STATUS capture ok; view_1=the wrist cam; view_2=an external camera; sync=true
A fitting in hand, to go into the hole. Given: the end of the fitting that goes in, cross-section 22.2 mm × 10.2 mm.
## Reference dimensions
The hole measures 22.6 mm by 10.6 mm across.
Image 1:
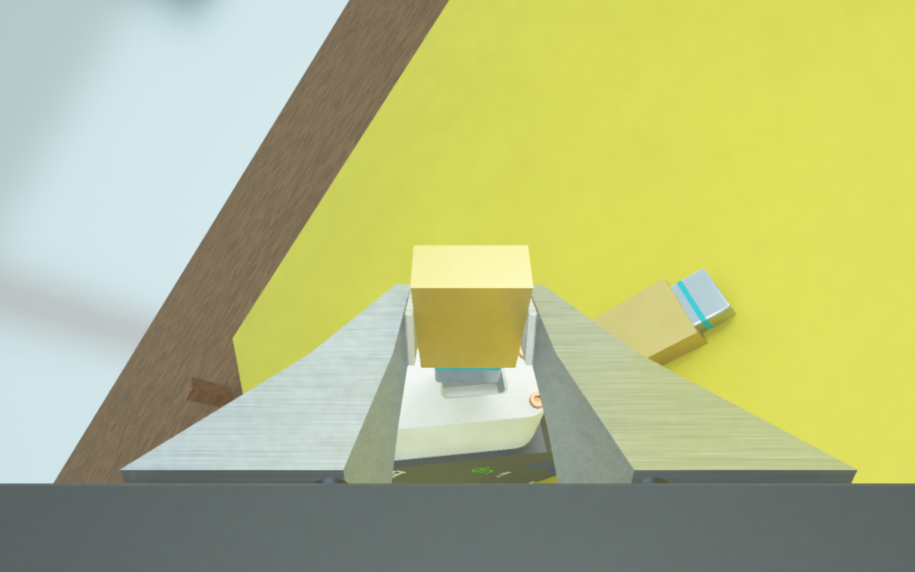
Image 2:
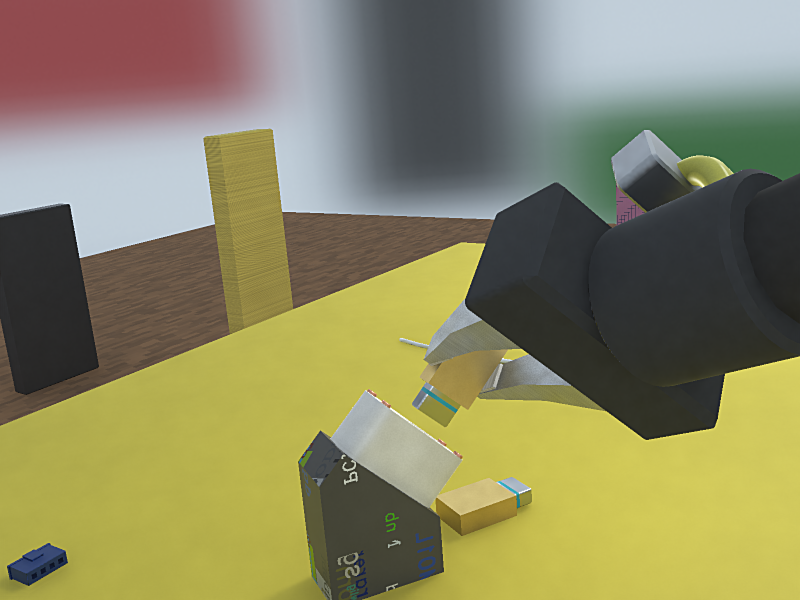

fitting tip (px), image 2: (428, 416)
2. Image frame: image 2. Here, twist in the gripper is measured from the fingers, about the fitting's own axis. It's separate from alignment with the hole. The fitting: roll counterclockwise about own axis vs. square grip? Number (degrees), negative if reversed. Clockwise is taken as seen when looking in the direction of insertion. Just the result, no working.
0.0
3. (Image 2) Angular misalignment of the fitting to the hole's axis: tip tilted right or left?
right
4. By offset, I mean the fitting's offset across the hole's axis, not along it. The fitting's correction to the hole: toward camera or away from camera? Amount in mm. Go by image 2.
Away from camera, 1.8 mm.
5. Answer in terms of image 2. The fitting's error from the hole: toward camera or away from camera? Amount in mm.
Toward camera, 1.8 mm.
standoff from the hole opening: 8.7 mm
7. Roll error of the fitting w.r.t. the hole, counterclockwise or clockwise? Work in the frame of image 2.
clockwise
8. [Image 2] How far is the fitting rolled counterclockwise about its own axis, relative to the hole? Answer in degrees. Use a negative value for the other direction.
-6.4
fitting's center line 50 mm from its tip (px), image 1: (470, 281)
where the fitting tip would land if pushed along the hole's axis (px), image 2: (419, 428)
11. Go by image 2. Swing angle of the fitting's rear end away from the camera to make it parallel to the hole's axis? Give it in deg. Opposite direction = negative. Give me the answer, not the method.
1.3
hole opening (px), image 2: (422, 431)
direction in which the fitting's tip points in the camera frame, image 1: [0.00, 0.60, 0.80]
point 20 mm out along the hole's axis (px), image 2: (443, 402)
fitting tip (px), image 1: (466, 370)
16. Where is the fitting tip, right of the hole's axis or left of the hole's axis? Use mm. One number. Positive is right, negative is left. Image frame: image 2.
-2.2
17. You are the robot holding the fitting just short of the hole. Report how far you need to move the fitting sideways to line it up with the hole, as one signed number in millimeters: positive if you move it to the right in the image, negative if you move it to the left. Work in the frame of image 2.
+2.2 mm
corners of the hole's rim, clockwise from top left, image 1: (441, 369), (501, 364), (506, 390), (443, 396)
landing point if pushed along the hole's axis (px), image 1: (465, 381)
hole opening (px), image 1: (473, 380)
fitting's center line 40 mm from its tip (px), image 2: (467, 357)
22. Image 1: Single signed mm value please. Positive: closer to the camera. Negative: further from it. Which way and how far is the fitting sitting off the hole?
0.9
